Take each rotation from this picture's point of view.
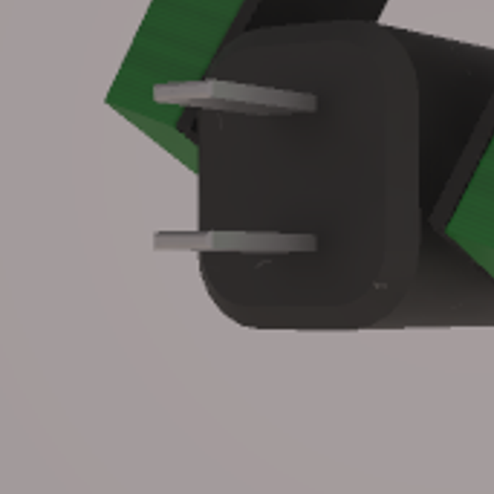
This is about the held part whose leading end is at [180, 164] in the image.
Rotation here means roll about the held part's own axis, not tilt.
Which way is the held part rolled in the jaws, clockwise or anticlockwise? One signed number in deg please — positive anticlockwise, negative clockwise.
19
